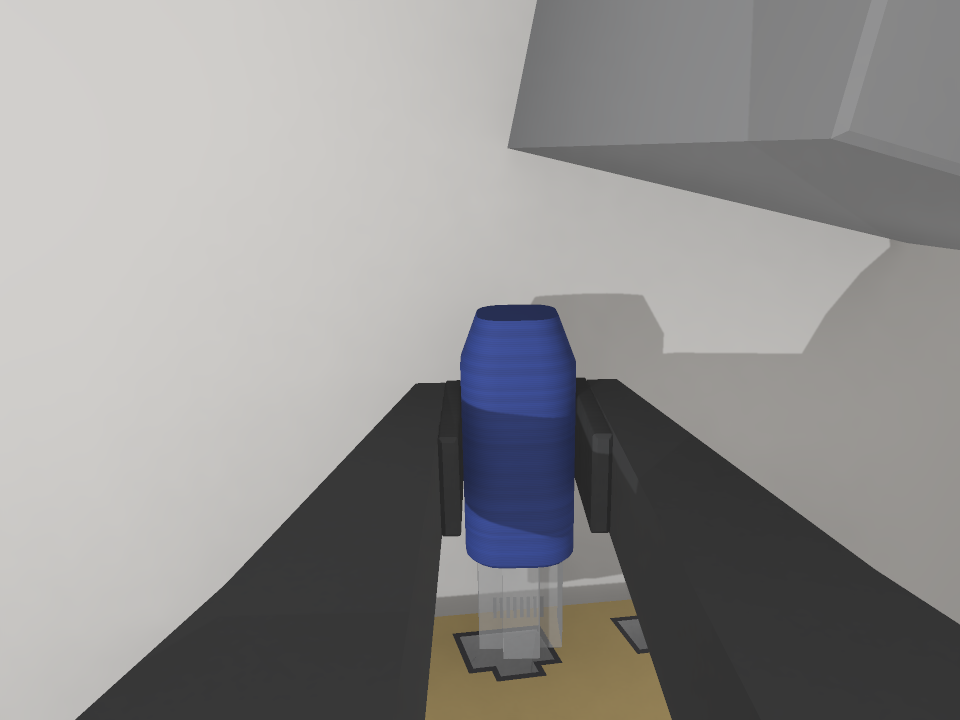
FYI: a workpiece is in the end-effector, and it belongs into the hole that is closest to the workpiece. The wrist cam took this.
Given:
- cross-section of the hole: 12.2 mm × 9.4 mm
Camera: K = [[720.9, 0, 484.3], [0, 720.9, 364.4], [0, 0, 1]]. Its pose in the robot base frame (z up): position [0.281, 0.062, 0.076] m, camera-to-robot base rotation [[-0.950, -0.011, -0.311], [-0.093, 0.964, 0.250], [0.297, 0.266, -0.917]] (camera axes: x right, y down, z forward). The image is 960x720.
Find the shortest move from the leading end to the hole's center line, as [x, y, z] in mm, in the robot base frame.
[1.8, 0.0, 0.0]
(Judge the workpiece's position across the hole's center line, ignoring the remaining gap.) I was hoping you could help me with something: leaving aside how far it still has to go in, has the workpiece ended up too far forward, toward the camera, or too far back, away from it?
back
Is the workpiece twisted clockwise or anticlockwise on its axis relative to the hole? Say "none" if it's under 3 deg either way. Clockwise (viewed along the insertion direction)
clockwise
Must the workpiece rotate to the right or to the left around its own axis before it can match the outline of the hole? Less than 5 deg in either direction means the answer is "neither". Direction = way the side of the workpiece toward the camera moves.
right
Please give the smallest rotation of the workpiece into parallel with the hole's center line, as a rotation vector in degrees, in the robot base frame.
[0, 0, -7]
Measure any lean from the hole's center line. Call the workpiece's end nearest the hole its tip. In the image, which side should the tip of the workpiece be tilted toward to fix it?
Left
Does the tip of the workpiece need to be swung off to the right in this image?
No.
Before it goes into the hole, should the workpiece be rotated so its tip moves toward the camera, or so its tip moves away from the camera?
It should be rotated so its tip moves toward the camera.
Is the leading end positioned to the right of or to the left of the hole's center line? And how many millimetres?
right, 1.6 mm
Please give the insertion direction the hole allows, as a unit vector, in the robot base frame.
[0.01, 1.00, 0.00]
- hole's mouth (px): [506, 648]
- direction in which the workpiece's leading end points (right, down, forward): [0.02, 0.96, 0.28]
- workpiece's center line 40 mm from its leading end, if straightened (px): [555, 369]
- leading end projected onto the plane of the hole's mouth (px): [517, 646]
